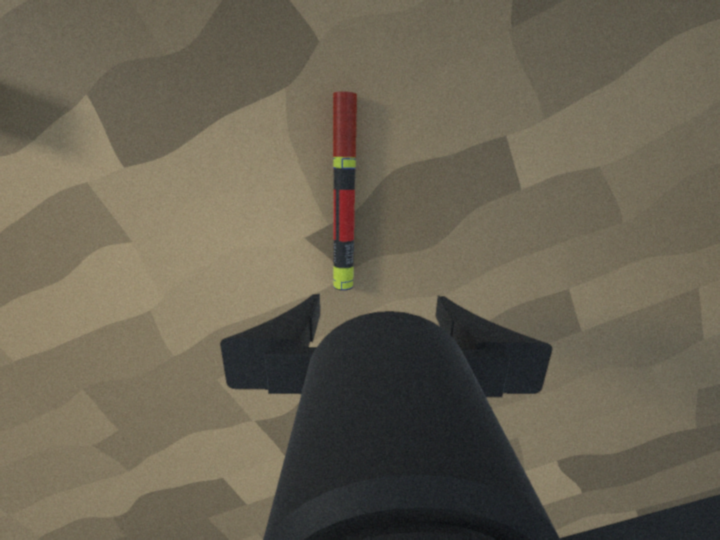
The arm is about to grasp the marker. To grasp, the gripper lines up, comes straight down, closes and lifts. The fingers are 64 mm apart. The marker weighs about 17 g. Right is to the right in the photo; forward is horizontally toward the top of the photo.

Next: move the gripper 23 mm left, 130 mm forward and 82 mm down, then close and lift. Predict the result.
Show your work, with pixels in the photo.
Open fingertips: (292, 72) and (389, 73)
Their height above the table: 6 mm
Way in: clear.
Between the pads: nothing. They close 6 mm to the side of it.
Answer: The fingers miss it, and close on air.

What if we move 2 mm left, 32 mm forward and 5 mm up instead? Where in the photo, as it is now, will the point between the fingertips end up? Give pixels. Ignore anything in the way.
(375, 251)

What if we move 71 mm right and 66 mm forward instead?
(530, 181)

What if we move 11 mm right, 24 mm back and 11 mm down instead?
(394, 332)

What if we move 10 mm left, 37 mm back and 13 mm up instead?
(360, 376)
